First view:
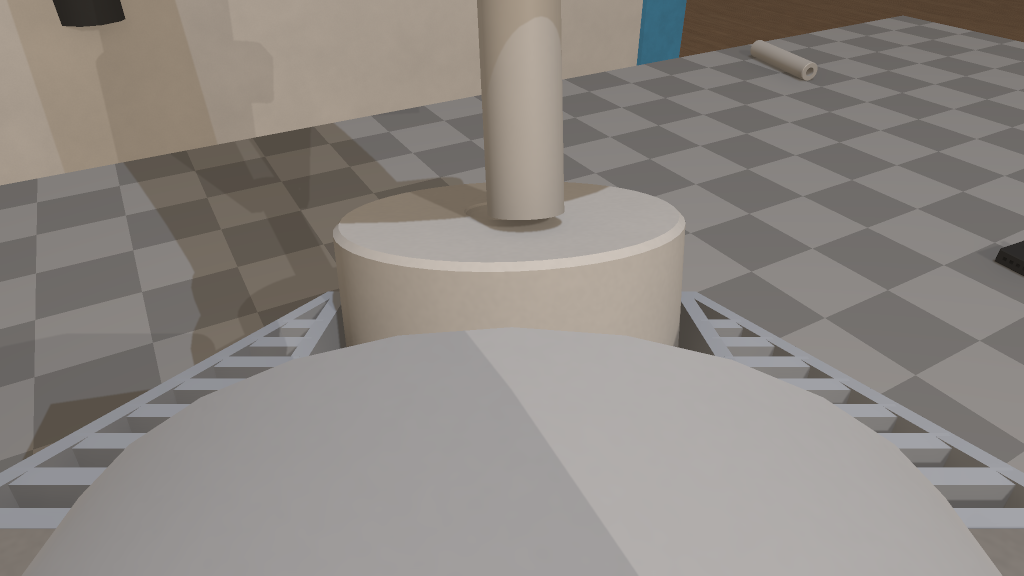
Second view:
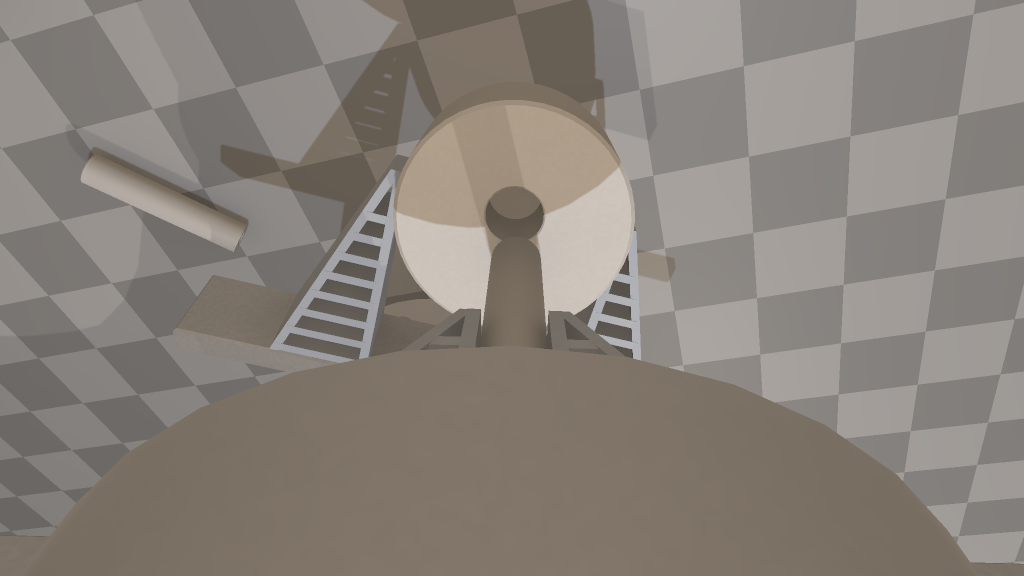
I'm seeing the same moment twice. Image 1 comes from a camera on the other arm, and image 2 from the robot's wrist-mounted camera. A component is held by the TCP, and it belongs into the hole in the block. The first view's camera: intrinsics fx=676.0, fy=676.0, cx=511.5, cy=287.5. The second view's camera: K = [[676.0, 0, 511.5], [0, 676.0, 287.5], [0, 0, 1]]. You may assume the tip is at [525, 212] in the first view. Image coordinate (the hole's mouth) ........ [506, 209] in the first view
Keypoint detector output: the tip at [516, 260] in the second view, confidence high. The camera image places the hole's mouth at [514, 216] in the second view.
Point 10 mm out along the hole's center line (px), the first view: [504, 132]
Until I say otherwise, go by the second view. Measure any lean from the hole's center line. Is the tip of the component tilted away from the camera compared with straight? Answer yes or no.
yes
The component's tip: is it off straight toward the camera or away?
Away, by 3°.
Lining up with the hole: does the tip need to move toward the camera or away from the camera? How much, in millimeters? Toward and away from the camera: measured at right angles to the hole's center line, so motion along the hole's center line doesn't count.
Toward, 8.2 mm
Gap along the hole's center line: 1.4 mm
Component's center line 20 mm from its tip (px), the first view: [520, 35]
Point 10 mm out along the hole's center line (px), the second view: [513, 235]
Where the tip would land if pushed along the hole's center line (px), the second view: [516, 257]
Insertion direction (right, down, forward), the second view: [0.02, -0.42, 0.91]
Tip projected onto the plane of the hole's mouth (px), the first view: [526, 223]
